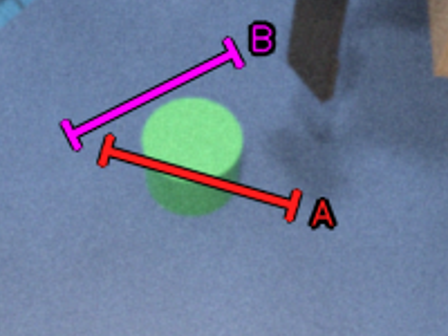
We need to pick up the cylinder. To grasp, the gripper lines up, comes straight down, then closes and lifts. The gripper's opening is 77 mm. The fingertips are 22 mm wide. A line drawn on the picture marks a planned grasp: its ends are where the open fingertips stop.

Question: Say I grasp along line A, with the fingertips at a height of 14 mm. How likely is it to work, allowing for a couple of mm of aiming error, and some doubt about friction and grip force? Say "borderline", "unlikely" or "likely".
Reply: likely
